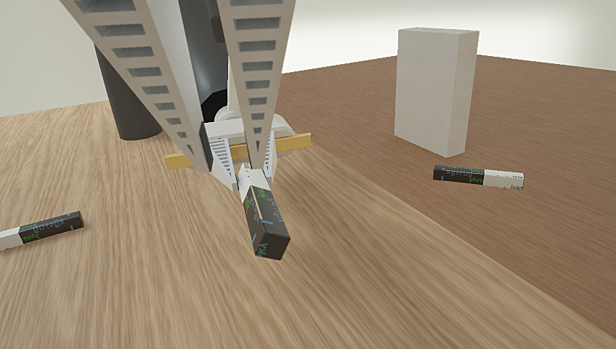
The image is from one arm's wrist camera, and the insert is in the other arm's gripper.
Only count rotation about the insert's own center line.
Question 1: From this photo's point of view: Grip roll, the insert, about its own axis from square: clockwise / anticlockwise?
clockwise
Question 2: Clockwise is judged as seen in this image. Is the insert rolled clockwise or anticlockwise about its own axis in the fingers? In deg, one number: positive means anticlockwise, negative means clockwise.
-28.5
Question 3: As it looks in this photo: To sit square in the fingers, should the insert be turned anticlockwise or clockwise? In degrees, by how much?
28.5° anticlockwise
